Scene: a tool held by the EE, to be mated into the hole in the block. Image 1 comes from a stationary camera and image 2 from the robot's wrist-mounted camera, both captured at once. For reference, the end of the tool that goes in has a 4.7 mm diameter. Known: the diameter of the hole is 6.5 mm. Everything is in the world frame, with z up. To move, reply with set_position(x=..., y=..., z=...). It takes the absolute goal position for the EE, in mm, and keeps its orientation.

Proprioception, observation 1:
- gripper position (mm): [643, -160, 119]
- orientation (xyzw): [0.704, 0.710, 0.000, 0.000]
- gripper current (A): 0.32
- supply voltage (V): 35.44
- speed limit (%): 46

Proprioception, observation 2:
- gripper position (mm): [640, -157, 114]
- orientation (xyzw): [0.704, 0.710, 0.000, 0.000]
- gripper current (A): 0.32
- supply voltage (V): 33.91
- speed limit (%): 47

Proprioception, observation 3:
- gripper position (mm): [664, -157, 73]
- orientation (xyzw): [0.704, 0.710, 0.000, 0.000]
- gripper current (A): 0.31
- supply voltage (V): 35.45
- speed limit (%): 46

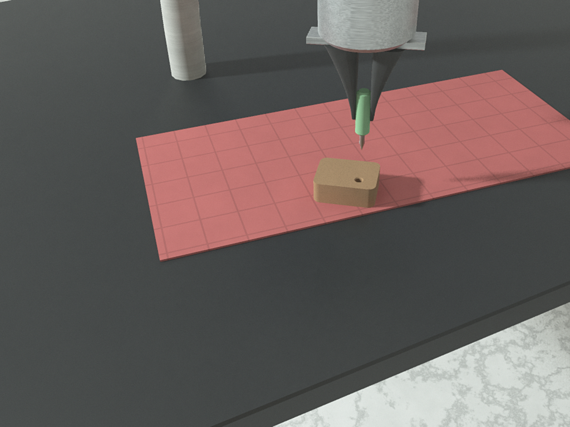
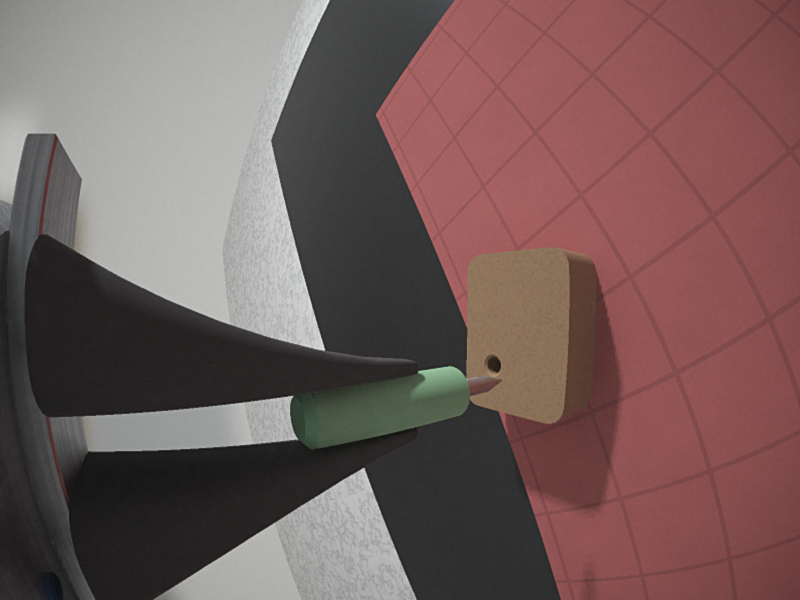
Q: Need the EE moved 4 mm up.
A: set_position(x=664, y=-157, z=77)
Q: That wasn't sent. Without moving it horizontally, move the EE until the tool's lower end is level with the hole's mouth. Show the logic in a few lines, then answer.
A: Now at [664, -157, 73]
Move by [0, 0, -20]
x: 664 + 0 = 664
y: -157 + 0 = -157
z: 73 - 20 = 53
Final answer: set_position(x=664, y=-157, z=53)
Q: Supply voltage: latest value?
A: 35.45 V
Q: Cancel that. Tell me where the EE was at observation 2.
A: [640, -157, 114]
